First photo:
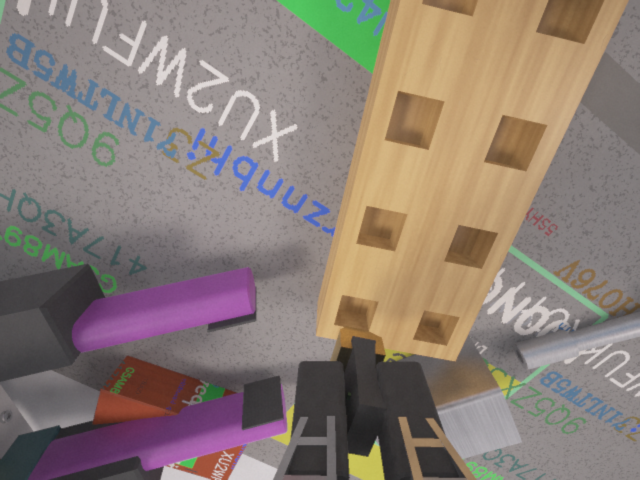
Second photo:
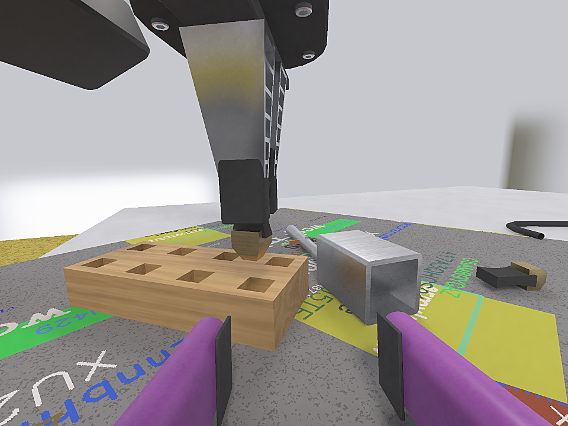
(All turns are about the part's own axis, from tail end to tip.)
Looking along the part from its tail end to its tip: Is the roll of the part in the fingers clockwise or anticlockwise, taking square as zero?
clockwise
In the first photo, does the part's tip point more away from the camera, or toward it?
away
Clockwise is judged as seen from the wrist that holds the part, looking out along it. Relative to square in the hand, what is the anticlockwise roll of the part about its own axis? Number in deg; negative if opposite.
-14
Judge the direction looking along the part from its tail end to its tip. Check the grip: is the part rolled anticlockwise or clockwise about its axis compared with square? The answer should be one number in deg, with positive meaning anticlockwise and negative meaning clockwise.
-14
